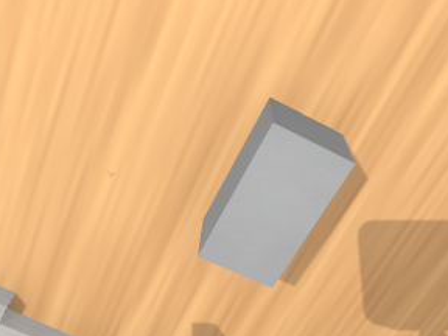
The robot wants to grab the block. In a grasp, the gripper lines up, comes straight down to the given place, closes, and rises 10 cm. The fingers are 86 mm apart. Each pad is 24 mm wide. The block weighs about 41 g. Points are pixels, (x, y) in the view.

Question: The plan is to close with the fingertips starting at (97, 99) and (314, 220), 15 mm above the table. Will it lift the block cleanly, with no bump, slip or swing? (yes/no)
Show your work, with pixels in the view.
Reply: Way in: clear.
The fingers overlap it by 12 mm from their tips.
Width at the pads: 29 mm
Once gripped, the pads press on it head-on.
Weight: about 41 g
Center of mass: (271, 194), 1 mm horizontally from the middle of where it's gripped
The pads can hold that.
Answer: yes
